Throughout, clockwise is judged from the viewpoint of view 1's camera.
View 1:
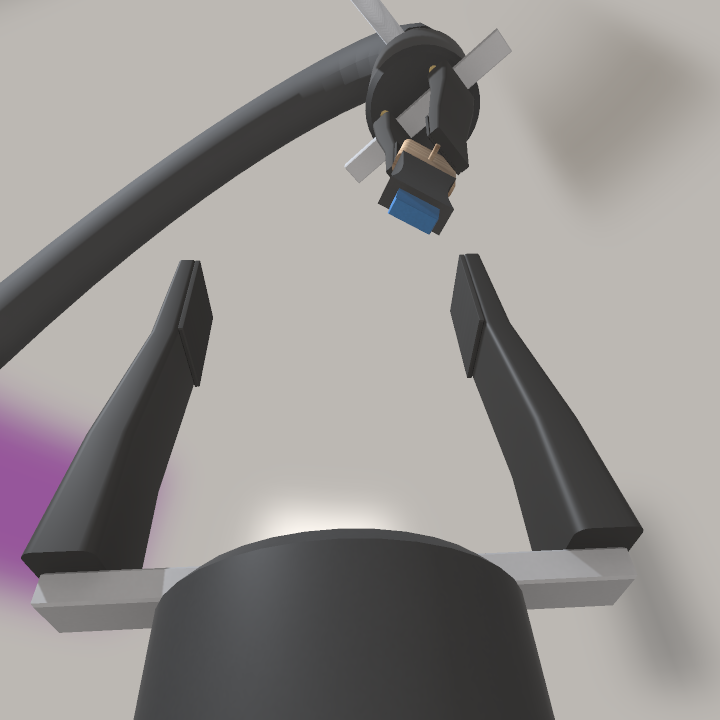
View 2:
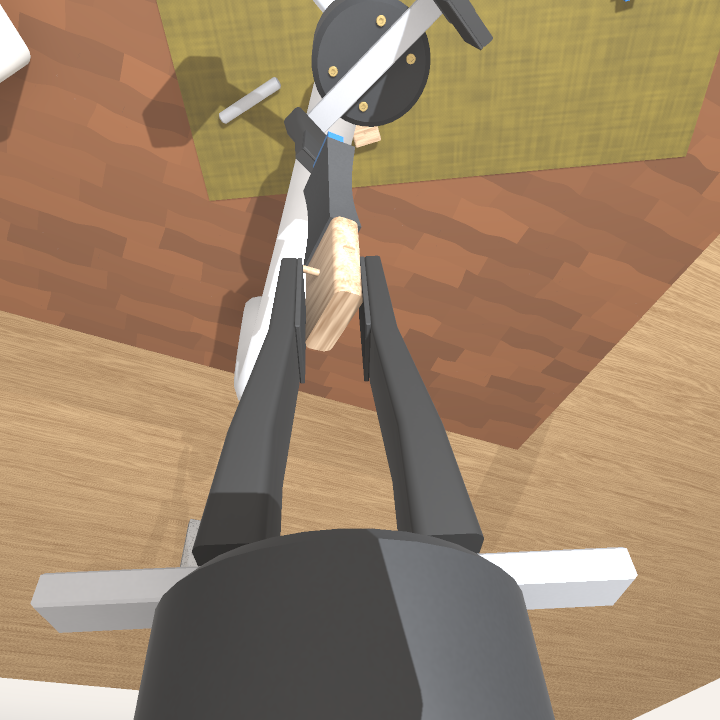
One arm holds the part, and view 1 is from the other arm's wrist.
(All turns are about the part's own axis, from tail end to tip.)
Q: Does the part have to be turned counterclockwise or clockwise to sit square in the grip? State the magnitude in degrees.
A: clockwise, 23.6°
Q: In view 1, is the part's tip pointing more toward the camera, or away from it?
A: toward
